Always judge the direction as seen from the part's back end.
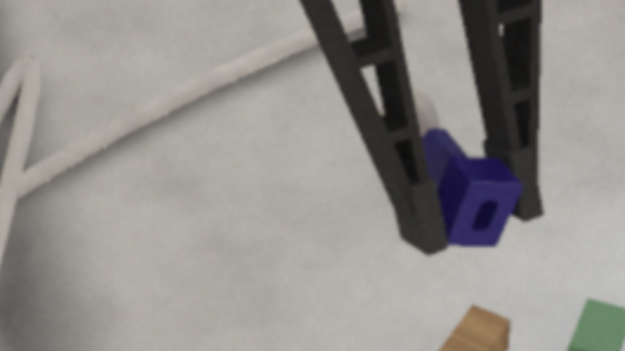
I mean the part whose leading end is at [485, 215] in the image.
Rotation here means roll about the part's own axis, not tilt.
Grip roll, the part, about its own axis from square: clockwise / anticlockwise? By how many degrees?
anticlockwise, 24°
